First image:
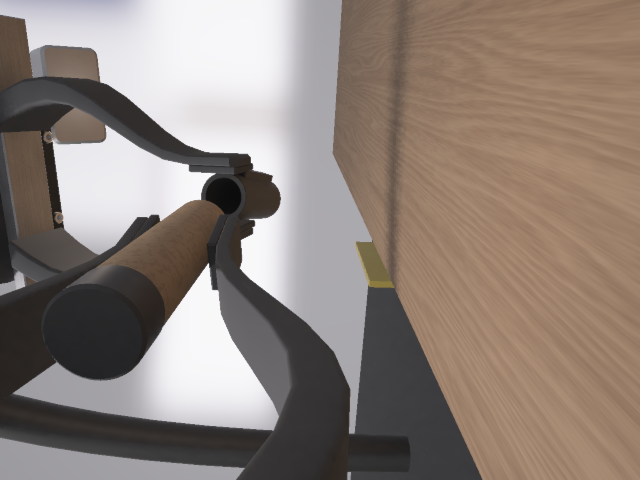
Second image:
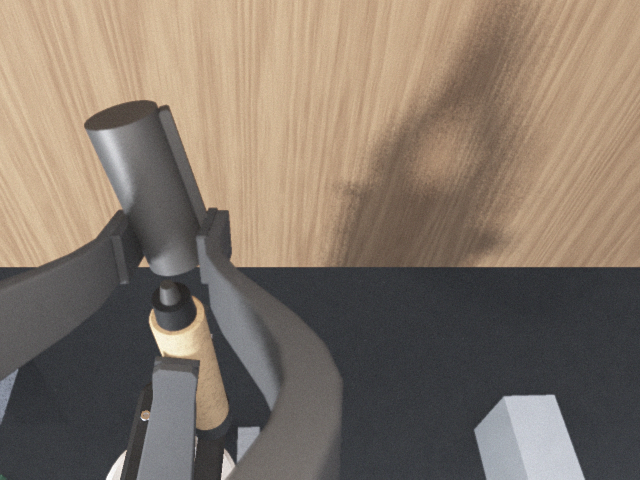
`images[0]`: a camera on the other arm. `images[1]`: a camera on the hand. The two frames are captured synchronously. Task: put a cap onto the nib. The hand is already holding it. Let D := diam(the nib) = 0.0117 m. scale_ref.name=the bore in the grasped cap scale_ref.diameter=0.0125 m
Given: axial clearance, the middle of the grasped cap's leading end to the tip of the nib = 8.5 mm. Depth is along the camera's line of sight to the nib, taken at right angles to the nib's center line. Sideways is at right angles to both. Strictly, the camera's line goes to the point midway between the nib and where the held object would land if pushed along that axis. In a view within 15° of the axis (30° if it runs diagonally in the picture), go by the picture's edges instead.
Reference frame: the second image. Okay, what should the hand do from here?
Tilt the cap's tail end 5° to the right and 15° nearer to the camera, pivoting on its leading end. Shift the cap 5 mm to the left and 1 mm nearer to the camera. Then guide it straight on.
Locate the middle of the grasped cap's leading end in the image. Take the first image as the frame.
[223, 196]
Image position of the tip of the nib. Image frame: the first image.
[211, 216]
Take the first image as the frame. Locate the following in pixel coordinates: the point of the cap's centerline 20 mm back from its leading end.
[244, 197]
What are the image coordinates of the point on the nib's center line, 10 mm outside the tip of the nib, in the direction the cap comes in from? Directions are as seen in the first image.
[217, 210]
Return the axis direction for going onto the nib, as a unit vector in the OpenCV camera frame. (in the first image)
[0.00, 0.26, -0.96]
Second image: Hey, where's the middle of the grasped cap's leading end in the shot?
[180, 256]
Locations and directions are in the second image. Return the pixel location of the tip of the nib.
[166, 284]
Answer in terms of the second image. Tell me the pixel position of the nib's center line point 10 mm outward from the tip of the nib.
[158, 260]
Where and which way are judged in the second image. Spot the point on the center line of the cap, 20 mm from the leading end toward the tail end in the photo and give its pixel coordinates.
[152, 190]
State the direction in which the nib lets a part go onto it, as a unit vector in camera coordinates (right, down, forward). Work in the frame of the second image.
[-0.02, 0.67, 0.74]
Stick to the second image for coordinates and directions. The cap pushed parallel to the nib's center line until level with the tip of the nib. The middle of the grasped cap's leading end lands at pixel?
[185, 277]
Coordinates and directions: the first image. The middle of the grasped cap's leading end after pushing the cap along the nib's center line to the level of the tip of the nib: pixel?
[218, 201]
